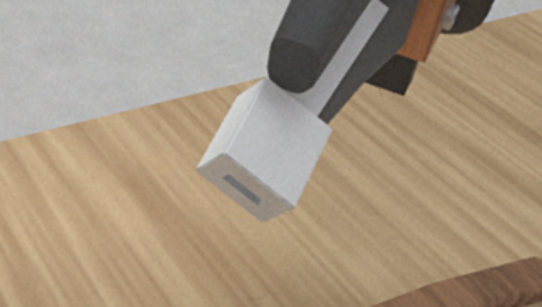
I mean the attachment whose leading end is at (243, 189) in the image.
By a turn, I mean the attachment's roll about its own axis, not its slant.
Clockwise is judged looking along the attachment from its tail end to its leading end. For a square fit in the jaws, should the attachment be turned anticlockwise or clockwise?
clockwise
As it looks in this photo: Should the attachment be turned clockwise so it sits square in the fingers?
no
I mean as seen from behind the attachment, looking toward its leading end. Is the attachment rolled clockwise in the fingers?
no
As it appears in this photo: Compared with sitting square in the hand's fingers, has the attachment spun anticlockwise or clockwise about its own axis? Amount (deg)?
clockwise, 31°
